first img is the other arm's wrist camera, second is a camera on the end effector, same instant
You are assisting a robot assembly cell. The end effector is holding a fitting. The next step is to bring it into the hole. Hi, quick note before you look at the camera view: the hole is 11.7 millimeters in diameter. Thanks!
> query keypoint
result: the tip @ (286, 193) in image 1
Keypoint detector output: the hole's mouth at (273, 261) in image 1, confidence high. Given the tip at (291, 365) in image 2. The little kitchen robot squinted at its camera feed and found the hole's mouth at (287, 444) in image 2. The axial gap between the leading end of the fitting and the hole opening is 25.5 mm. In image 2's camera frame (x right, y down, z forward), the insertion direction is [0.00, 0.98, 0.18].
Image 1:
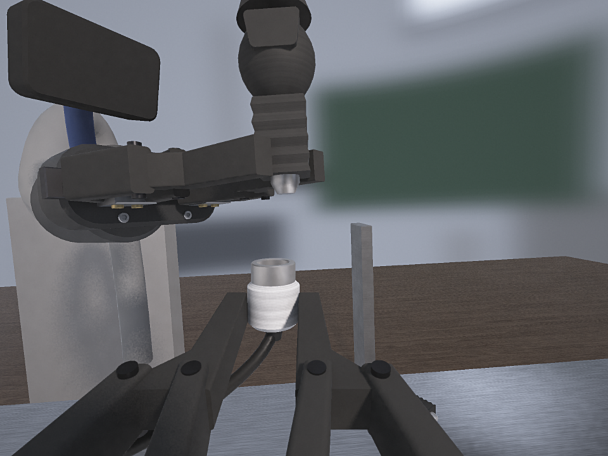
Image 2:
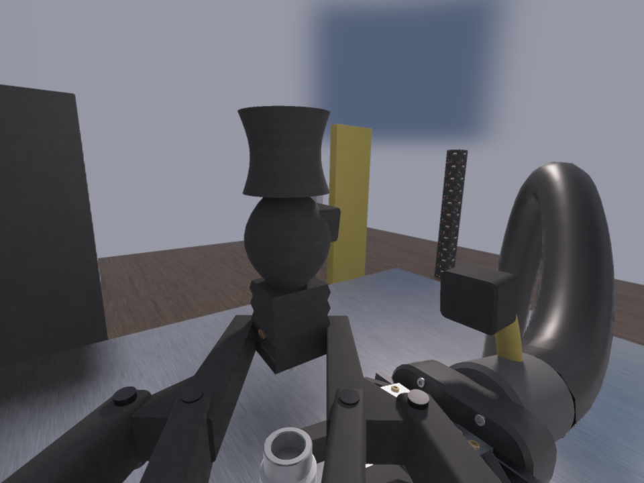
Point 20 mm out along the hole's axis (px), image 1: (272, 208)
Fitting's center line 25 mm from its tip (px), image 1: (281, 123)
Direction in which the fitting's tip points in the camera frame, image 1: [0.07, 1.00, 0.04]
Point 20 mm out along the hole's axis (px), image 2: (286, 392)
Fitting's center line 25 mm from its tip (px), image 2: (289, 299)
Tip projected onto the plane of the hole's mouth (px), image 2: (292, 429)
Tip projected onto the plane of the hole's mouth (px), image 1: (286, 264)
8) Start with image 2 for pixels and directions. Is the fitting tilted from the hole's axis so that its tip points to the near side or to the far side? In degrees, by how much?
Far side, 4.3°
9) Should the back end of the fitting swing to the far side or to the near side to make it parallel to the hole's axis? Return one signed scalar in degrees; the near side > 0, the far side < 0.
-4.3
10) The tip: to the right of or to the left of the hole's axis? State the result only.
Right
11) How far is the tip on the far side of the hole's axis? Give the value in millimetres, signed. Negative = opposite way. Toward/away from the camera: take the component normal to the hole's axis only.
+7
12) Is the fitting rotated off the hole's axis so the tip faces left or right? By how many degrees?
Right, 0.6°
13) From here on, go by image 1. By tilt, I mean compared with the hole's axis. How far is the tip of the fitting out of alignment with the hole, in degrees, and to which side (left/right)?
3.3 degrees, right
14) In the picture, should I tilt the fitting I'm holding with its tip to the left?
Yes
